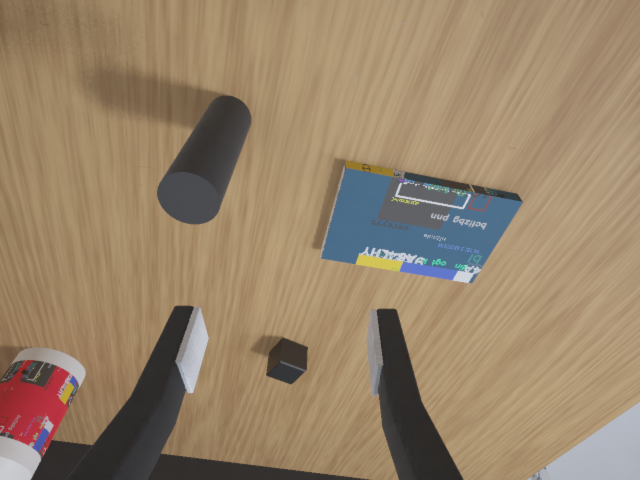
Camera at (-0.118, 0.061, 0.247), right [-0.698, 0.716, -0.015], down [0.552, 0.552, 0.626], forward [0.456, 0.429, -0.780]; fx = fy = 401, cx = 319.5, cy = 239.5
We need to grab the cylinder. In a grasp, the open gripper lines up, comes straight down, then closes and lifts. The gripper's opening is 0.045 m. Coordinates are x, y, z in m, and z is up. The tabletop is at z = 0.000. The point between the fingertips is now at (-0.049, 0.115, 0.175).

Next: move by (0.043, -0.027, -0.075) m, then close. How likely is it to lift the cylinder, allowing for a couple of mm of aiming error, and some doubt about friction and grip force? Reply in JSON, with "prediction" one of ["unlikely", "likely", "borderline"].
{"prediction": "unlikely"}

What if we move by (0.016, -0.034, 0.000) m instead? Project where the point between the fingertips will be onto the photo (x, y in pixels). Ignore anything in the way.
(146, 292)

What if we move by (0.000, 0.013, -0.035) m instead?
(322, 263)

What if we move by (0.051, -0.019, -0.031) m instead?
(165, 295)

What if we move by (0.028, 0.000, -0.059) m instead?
(254, 242)

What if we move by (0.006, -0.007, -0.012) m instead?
(258, 290)

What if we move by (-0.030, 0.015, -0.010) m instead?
(402, 269)

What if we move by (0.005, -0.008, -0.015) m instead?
(259, 278)

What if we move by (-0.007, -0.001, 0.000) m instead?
(301, 309)
